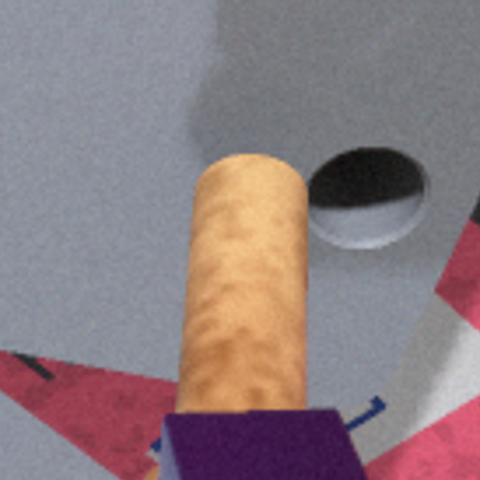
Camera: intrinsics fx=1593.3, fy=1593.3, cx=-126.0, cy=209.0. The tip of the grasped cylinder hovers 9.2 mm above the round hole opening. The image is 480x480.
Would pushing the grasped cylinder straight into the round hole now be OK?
Not yet. Tilt the grasped cylinder's tail end 9 degrees right and 5 degrees closer to the camera, pivoting on its tip. Move the grasped cylinder 13 mm right and 11 mm farther from the camera. Then guide it straight in.
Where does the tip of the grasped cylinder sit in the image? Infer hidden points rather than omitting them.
(250, 196)
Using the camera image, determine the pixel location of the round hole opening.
(366, 198)
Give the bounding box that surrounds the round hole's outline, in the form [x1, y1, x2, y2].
[307, 151, 425, 244]
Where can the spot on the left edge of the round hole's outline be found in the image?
(308, 211)
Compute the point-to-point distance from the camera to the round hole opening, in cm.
20.6 cm
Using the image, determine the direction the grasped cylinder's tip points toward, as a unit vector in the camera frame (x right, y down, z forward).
[0.20, -0.68, 0.71]
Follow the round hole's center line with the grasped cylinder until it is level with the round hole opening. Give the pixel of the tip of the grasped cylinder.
(242, 153)
